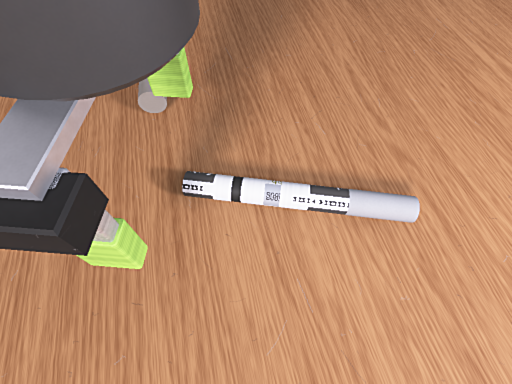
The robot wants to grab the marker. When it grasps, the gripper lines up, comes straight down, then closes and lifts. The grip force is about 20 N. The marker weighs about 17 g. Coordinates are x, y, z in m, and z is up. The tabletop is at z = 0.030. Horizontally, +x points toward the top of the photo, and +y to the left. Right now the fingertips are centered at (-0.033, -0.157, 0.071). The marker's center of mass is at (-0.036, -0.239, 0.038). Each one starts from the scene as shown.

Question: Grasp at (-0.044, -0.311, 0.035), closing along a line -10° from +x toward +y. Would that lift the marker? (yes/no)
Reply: yes

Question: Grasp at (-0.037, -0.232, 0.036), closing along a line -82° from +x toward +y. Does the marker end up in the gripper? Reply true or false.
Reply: false

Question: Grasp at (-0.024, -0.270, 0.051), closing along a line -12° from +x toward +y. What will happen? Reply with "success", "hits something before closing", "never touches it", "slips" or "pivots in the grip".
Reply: never touches it

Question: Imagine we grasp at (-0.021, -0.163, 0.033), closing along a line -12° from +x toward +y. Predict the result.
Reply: It's held firmly, and lifts cleanly.

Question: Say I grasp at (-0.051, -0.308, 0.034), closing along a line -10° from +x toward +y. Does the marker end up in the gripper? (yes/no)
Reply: yes

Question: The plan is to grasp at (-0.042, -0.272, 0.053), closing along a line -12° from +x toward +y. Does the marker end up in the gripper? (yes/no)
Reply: no

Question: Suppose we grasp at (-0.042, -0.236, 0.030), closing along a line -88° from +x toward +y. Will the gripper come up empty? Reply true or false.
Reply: true

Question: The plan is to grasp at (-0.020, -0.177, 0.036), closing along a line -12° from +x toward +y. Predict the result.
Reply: It's held firmly, and lifts cleanly.
